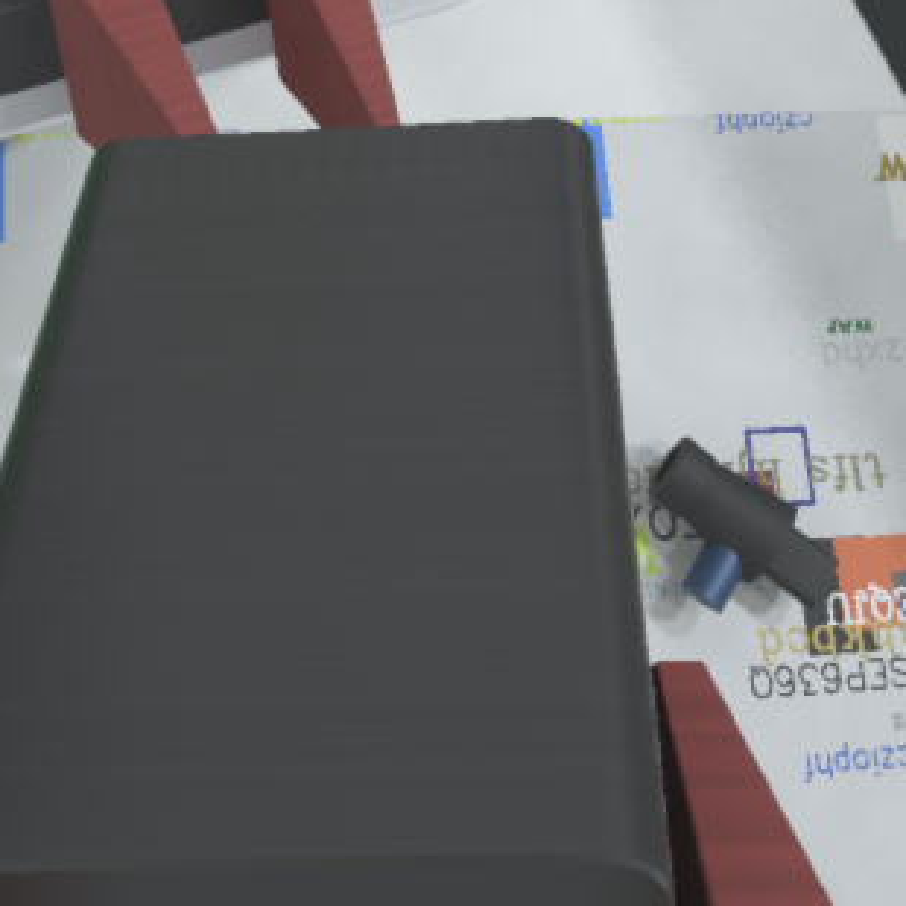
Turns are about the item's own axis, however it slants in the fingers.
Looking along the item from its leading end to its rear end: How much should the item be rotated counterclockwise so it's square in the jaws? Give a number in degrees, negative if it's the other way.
6

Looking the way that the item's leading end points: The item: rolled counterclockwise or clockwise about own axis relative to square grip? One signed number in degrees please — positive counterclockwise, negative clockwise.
6

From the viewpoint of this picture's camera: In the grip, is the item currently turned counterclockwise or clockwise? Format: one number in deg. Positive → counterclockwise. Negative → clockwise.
6
